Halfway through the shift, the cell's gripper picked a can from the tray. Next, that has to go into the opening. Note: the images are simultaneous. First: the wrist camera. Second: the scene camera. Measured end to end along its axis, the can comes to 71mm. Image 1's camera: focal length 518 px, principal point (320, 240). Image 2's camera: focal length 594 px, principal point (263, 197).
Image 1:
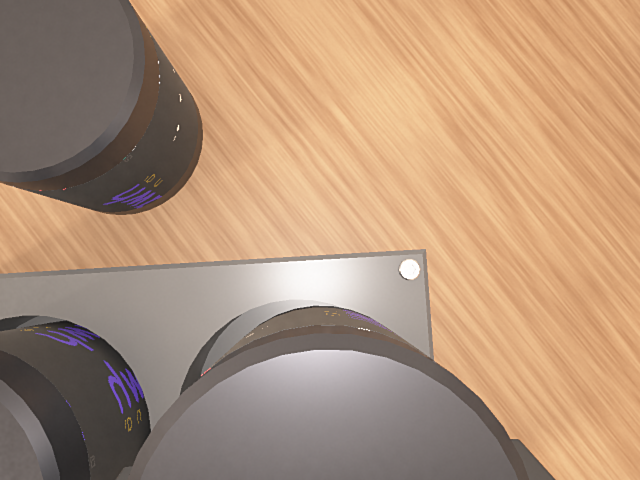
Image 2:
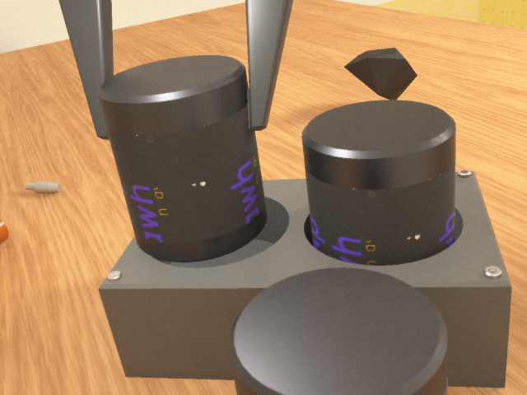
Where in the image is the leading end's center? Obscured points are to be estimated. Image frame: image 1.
(320, 414)

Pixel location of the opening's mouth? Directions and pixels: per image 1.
(298, 421)

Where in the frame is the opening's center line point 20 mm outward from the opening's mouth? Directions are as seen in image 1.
(295, 446)

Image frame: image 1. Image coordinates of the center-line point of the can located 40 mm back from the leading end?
(324, 470)

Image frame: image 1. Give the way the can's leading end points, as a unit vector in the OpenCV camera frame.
[-0.02, 0.07, 1.00]

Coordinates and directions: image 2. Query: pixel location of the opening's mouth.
(216, 226)

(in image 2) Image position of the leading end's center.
(202, 228)

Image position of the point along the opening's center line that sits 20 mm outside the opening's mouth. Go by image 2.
(209, 186)

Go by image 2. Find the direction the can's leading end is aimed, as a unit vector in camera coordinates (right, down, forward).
[0.13, 0.89, 0.45]

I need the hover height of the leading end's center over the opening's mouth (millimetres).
0.1 mm

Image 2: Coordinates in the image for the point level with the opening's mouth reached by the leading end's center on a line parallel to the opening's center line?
(202, 228)

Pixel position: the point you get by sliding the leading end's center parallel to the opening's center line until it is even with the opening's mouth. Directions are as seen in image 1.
(320, 414)

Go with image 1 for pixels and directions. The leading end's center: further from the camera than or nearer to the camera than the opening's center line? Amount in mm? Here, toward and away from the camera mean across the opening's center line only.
Nearer, 1.9 mm
